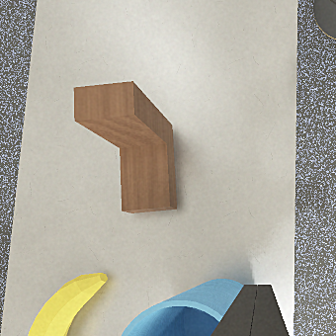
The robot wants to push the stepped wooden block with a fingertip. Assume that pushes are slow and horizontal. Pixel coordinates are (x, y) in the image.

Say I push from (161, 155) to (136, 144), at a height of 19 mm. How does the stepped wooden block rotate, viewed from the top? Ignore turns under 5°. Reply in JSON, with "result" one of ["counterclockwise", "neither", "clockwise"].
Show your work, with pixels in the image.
In the image, it goes mostly left.
The center of mass is at (137, 144). Projected to the push's height, it's at (141, 146).
The push's line passes through the center of mass.
Pushing left, through the center of mass, slides it with almost no turn.
Answer: {"result": "neither"}
